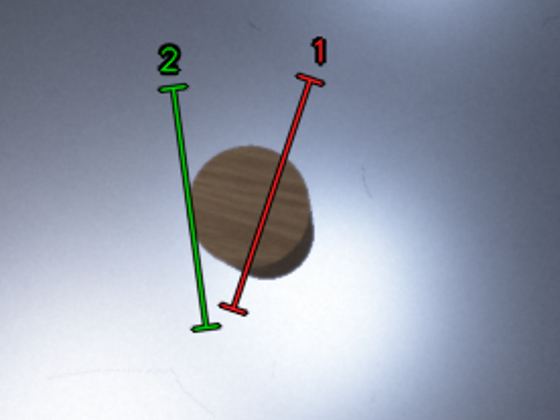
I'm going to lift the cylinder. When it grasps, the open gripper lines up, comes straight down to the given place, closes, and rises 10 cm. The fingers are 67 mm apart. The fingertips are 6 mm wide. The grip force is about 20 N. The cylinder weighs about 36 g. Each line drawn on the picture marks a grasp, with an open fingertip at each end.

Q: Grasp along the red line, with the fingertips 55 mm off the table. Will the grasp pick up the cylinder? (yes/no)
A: yes
